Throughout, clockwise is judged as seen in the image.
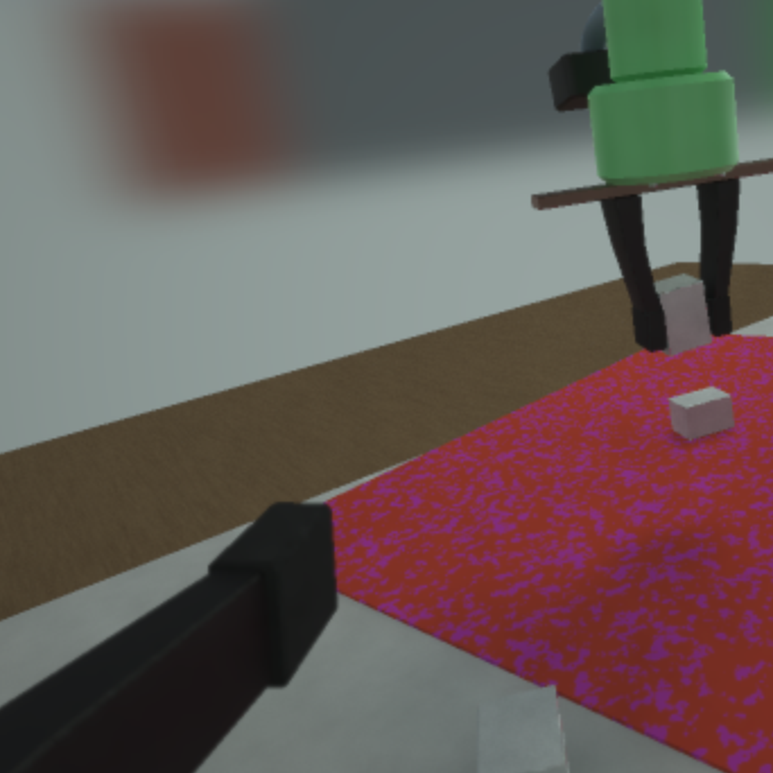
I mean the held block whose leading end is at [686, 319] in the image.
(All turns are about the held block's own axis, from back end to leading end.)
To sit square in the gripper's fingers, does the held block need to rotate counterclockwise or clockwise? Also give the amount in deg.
4° clockwise
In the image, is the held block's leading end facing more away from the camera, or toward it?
Toward
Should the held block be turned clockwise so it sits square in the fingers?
Yes
